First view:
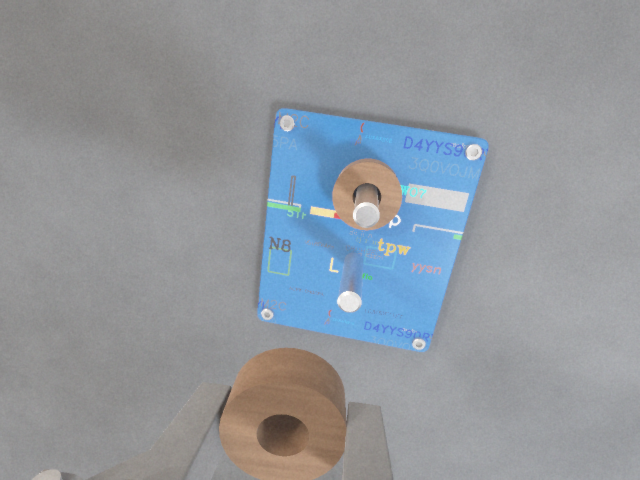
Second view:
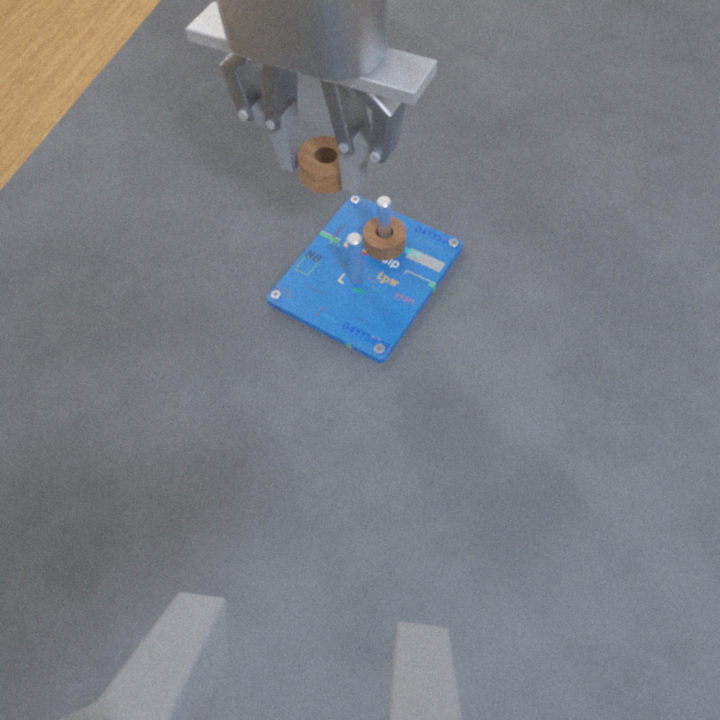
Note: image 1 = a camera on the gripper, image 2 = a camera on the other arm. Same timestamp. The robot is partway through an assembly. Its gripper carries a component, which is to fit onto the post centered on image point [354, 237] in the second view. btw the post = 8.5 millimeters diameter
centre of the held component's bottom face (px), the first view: (289, 395)
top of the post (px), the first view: (349, 303)
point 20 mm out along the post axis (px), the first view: (345, 336)
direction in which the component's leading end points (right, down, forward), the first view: [0.03, -0.30, 0.95]
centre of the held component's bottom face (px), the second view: (325, 174)
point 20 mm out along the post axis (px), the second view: (351, 212)
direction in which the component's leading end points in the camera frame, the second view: [-0.06, 0.48, 0.88]
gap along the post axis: 44 mm
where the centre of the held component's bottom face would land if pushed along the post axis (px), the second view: (333, 233)
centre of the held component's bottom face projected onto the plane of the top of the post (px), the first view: (314, 304)

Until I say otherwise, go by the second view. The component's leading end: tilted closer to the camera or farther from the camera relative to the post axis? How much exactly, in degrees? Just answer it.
farther, 1°

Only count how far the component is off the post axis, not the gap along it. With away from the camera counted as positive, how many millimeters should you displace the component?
-5 mm

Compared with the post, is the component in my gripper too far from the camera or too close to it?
It's too far from the camera.

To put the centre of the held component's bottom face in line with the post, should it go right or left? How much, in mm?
right, 11 mm

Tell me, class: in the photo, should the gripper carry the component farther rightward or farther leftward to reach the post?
It should carry it farther rightward.

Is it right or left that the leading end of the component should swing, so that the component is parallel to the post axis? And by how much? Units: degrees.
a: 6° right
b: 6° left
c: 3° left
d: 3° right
a

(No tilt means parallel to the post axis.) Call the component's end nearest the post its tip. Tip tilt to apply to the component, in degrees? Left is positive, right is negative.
-6°

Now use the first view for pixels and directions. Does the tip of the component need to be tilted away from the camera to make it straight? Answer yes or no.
no

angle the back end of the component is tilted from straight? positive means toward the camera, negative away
+3°
